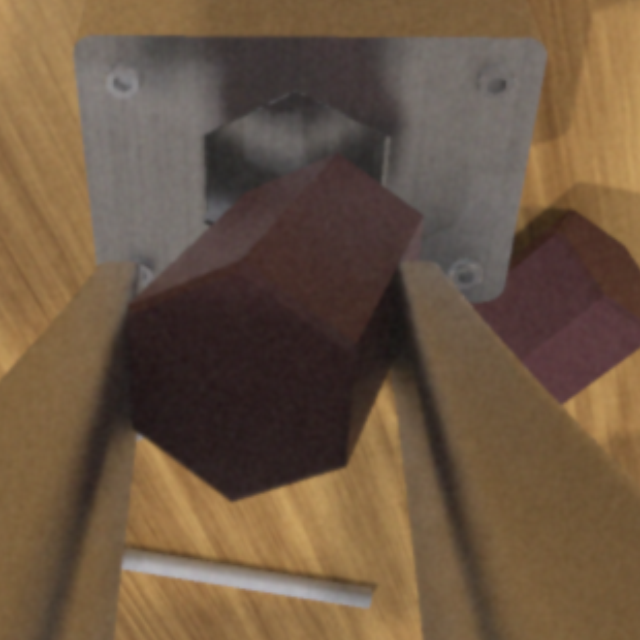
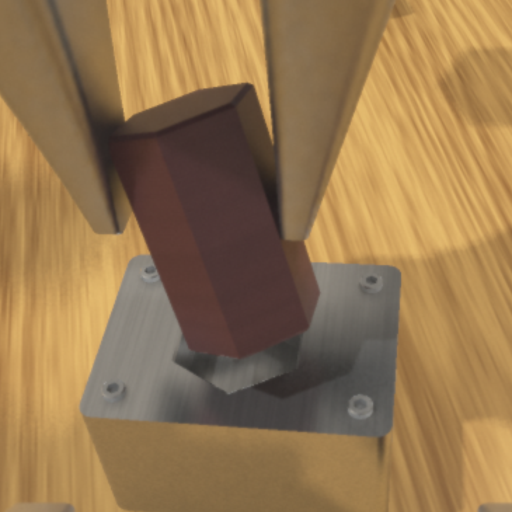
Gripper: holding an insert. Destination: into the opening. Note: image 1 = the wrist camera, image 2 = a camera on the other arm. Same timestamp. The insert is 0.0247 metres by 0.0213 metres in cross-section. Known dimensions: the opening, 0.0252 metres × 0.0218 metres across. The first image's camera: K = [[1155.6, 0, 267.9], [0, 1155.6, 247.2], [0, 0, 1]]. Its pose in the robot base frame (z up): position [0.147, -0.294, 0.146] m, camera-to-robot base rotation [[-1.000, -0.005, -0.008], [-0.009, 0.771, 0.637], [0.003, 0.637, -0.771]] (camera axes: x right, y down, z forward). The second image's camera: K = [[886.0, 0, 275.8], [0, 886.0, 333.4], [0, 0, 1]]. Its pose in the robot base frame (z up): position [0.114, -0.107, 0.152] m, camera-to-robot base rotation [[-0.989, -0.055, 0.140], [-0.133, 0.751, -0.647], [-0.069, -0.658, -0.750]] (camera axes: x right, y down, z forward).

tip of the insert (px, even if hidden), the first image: (331, 250)
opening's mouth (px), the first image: (293, 181)
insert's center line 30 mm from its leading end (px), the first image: (260, 351)
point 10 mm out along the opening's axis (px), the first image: (295, 232)
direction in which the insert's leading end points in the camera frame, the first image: [0.28, -0.32, 0.90]
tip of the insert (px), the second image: (257, 324)
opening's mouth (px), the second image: (240, 336)
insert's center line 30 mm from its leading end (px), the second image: (197, 160)
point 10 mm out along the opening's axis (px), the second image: (234, 298)
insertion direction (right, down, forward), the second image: [0.07, 0.66, 0.75]
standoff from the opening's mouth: 8.2 mm
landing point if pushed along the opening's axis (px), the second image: (261, 355)
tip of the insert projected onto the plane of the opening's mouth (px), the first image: (328, 208)
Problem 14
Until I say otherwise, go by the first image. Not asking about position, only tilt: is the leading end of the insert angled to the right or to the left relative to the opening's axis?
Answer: right
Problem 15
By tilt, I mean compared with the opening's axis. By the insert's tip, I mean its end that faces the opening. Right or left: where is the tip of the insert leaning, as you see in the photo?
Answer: right
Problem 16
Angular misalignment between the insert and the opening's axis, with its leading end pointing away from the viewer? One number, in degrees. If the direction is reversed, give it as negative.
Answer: 21
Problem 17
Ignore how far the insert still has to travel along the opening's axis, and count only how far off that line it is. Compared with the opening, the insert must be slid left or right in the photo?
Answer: Left
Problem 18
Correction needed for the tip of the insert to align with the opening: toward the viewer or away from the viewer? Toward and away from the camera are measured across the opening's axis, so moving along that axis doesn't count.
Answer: toward
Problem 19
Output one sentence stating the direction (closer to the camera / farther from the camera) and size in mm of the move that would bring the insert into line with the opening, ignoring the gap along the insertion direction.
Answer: Move it 4.5 mm closer to the camera.
